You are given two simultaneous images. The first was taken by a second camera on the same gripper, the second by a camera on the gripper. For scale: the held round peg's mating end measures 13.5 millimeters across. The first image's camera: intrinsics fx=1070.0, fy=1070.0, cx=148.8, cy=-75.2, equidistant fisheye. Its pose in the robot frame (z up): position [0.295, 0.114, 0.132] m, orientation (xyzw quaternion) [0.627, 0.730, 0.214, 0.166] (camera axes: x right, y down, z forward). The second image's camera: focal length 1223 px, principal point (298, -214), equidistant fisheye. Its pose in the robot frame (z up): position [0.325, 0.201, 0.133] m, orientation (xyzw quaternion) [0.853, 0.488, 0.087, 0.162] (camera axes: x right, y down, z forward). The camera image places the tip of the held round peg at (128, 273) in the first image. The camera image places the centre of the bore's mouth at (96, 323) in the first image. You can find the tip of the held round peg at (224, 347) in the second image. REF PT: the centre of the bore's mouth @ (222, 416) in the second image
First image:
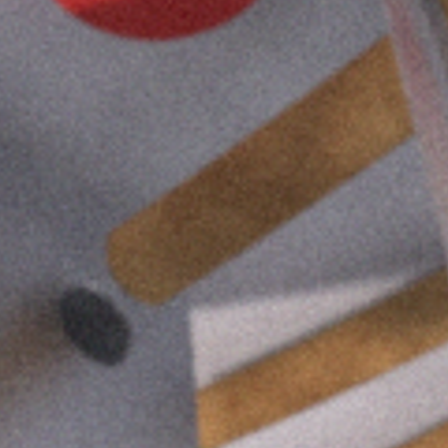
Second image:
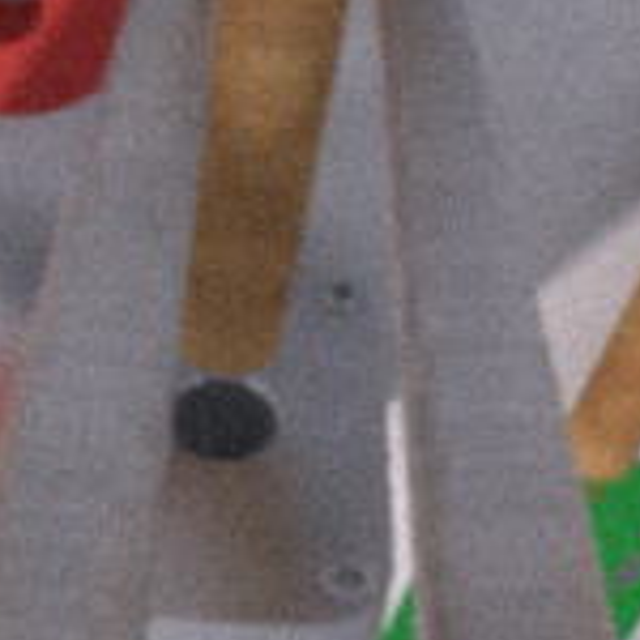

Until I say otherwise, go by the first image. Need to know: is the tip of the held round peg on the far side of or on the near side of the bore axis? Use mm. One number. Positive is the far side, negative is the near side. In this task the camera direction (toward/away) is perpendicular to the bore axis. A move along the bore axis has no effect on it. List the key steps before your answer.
The first image: tip at (128, 273), bore at (96, 323)
The second image: tip at (224, 347), bore at (222, 416)
Let g be the gap along the axis, d the offset away from the first image's camera, and s the offset downward in the first image
s ≈ -3.5 mm
In the first image it looks 8.3 mm out along the axis: 0.79 g + 0.61 d + 0.01 s = 8.3
In the second image it looks 0.1 mm across the axis (right is positive): 0.67 d + 0.74 s = 0.1
Solving: g = 7.5 mm, d = 4.0 mm
=> +4.0
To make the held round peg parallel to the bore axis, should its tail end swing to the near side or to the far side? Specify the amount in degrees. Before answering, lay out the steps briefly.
If it were straight, the held round peg would be seen about 56° from end-on
It's seen about 62° from end-on
Its tail end leans 62 - 56 = 6° to the far side, so its tip points to the near side
=> near side, 6°
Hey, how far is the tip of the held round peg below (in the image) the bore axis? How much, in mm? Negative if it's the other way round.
-3.5
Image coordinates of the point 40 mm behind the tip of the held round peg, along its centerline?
(342, 126)
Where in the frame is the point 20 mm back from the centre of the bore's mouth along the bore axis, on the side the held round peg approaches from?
(188, 259)
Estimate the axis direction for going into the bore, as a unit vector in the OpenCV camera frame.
[-0.68, 0.64, 0.37]
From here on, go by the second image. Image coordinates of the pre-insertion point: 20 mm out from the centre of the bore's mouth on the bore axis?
(224, 309)
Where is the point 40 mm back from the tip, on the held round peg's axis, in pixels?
(270, 82)
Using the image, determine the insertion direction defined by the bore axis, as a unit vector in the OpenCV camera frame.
[-0.05, 0.93, 0.36]
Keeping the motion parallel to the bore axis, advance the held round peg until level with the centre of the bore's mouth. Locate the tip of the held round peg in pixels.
(223, 385)
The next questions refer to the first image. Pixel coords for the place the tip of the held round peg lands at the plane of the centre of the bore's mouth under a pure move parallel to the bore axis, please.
(95, 295)
